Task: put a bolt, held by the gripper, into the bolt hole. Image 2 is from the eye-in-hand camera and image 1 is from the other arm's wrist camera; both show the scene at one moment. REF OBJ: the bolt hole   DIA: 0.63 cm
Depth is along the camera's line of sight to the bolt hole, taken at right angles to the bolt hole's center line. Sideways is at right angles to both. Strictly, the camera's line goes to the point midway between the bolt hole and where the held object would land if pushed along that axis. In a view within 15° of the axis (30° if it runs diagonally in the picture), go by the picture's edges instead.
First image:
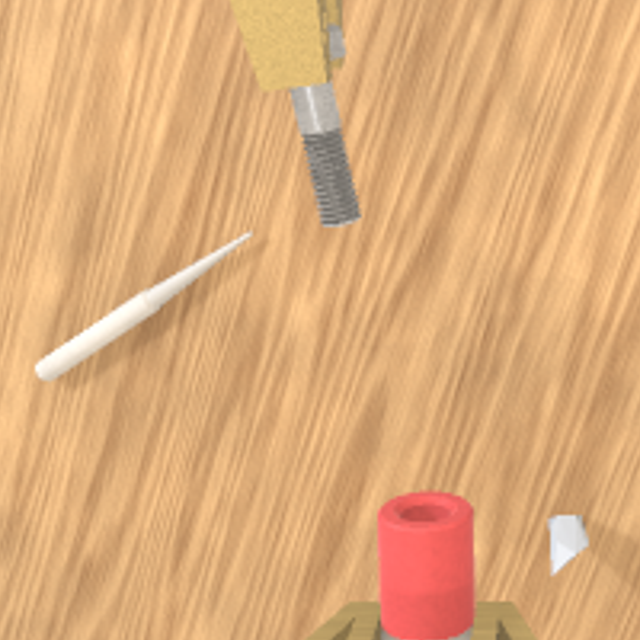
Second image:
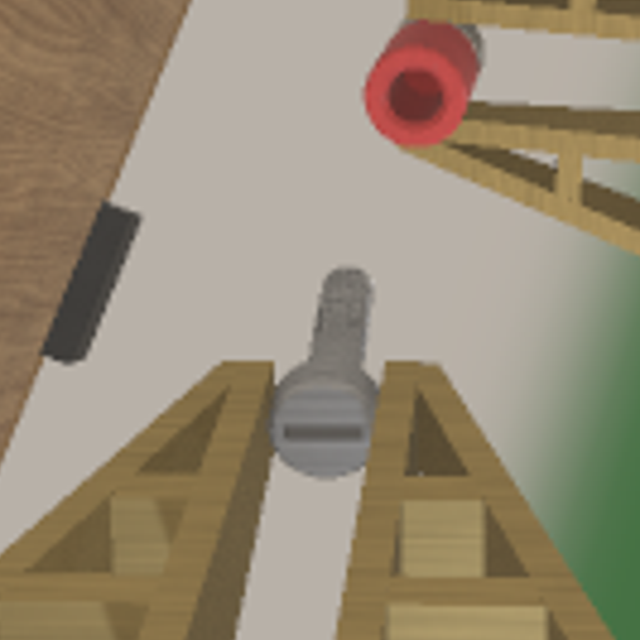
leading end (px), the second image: (348, 288)
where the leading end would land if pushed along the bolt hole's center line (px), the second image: (399, 175)
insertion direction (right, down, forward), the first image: [0.01, 0.98, 0.17]
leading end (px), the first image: (341, 221)
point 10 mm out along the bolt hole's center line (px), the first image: (423, 430)
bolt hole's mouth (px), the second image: (414, 97)
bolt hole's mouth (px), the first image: (425, 508)
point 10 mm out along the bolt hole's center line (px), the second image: (402, 122)
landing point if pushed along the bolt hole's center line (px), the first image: (352, 505)

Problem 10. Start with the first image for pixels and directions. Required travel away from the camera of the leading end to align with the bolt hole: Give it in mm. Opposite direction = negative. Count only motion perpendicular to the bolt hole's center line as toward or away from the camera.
-2.5

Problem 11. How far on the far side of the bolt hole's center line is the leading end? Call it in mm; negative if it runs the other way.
2.5
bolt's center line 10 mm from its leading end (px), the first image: (323, 139)

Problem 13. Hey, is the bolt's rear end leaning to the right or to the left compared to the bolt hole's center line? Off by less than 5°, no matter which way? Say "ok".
left

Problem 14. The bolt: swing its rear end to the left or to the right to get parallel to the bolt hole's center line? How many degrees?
10° right
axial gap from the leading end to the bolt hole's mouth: 35.5 mm
